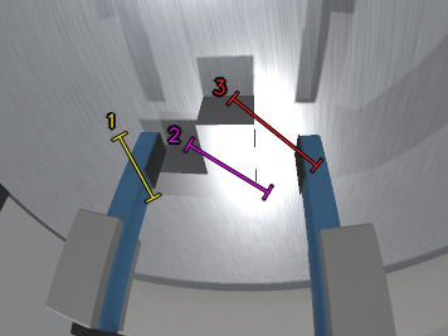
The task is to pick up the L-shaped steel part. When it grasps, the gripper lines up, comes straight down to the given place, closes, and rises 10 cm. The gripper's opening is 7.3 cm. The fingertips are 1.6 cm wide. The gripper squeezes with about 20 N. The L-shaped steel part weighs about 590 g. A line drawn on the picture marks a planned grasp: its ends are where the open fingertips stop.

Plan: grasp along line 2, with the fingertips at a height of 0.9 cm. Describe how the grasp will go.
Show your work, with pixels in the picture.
Open fingertips: [189, 144] and [267, 192]
Way in: clear.
The fingers overlap it by 1.4 cm from their tips.
Width at the pads: 4.7 cm
Once gripped, the pads press on it about 20° from head-on.
Weight: about 590 g
Center of mass: [210, 161], 1.3 cm horizontally from the middle of where it's gripped
The pads can hold that.
Answer: It's held firmly, and lifts cleanly.
